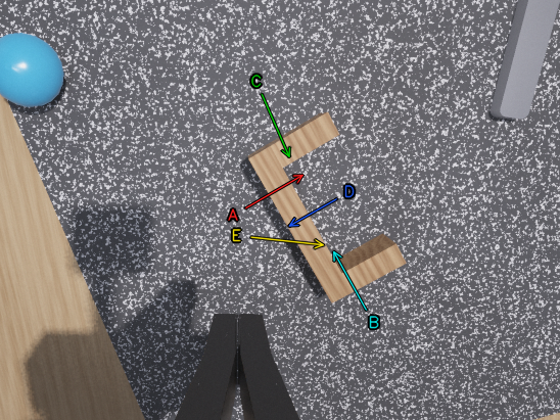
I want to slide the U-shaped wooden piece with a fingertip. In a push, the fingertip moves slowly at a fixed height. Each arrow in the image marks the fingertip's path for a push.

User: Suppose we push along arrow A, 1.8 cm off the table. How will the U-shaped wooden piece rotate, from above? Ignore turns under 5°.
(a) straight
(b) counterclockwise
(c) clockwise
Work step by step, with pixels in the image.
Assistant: The push goes from [245, 208] to [302, 175].
In the image, it goes mostly right.
The center of mass is at [314, 215].
The push's line passes above the center of mass.
Pushing right, above the center of mass, turns it clockwise.
Answer: c
